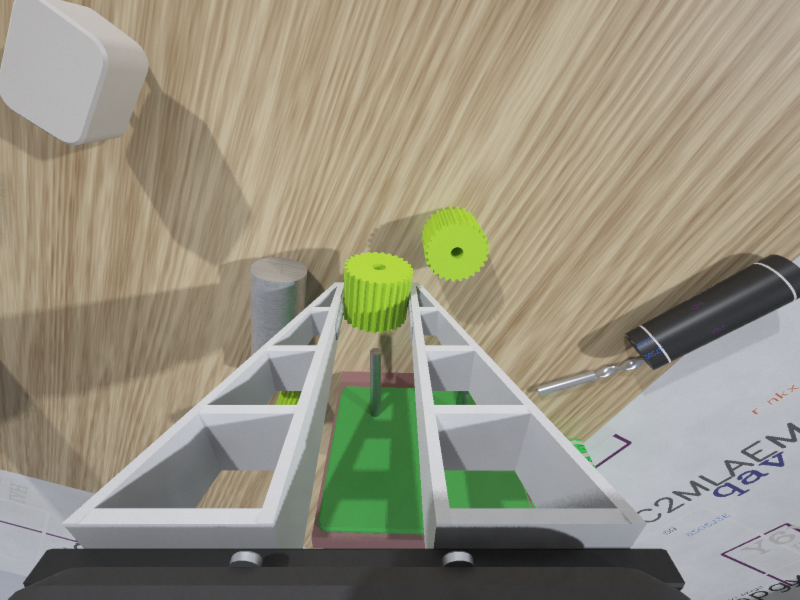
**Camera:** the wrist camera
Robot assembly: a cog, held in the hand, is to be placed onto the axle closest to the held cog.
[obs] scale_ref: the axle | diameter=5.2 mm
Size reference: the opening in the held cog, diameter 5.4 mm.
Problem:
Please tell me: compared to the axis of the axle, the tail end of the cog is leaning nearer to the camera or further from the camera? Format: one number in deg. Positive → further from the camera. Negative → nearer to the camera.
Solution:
-2

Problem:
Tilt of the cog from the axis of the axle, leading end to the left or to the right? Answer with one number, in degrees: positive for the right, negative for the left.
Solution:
-4

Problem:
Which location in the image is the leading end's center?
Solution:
(374, 313)

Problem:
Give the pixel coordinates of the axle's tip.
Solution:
(375, 351)

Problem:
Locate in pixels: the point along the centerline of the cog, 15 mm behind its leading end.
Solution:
(377, 283)

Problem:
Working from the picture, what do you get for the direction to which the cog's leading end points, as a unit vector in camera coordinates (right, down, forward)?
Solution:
[-0.10, 0.84, 0.53]

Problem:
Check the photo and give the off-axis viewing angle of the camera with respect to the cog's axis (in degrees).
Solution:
55

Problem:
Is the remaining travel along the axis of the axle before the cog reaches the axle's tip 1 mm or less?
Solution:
No

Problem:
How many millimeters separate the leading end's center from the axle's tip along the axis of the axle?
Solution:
21.1 mm

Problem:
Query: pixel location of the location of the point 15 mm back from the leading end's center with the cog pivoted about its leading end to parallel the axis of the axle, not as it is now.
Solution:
(374, 283)

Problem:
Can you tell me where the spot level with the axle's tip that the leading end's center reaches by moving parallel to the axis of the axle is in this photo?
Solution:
(374, 352)
